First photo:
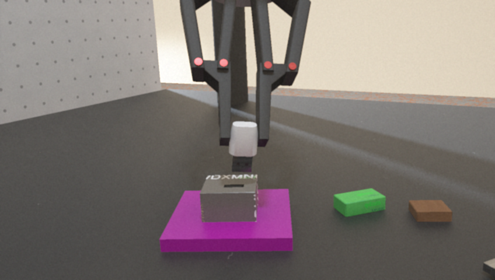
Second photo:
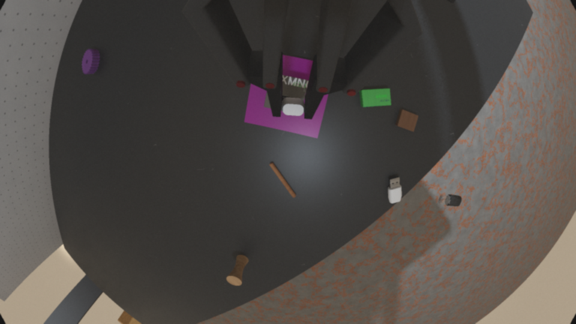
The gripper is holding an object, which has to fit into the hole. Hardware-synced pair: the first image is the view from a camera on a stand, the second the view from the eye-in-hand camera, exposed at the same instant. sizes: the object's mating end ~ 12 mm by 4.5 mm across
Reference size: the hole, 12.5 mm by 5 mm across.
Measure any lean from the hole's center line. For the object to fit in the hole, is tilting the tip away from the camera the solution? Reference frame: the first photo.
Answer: No

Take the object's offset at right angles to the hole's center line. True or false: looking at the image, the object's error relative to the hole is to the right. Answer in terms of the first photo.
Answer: True

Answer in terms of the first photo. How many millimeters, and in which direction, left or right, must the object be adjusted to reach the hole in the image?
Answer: 5.2 mm, left

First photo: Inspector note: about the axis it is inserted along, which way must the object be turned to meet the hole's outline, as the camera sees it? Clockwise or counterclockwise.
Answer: clockwise
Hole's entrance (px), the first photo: [233, 185]
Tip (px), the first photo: [241, 170]
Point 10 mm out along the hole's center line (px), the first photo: [233, 170]
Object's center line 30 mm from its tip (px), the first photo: [244, 125]
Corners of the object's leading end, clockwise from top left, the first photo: [231, 168], [250, 169], [251, 172], [231, 172]
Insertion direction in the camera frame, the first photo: [0.04, 0.97, 0.26]
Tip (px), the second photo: [292, 100]
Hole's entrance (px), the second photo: [287, 99]
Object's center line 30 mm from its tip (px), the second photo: [293, 109]
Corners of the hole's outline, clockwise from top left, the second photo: [281, 95], [295, 98], [294, 103], [280, 100]
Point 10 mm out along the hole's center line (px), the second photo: [286, 99]
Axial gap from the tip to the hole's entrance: 9.6 mm
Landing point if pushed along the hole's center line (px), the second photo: [293, 99]
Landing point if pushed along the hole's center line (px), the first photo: [242, 185]

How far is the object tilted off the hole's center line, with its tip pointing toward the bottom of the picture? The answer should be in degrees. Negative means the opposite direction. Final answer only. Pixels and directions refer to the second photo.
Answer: -10

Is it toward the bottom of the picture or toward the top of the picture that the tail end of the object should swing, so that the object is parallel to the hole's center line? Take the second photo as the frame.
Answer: Up

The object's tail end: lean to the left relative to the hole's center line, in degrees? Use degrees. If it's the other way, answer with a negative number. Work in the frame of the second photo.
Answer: -5

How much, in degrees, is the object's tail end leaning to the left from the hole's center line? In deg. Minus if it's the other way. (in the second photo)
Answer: -5

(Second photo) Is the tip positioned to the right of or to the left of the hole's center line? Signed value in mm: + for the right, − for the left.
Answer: 5.2

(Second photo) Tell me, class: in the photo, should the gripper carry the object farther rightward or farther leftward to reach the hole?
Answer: It should carry it farther leftward.
